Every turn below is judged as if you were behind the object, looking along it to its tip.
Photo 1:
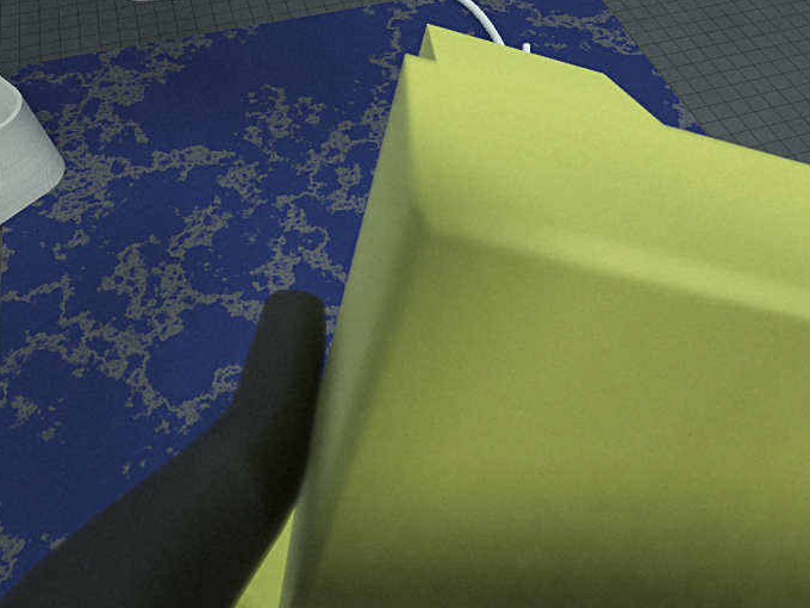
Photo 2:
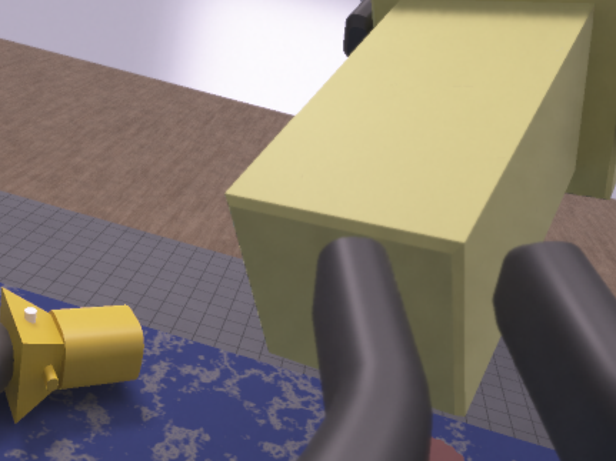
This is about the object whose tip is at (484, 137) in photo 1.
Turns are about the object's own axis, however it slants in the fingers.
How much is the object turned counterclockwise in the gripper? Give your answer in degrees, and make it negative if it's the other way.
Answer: -13
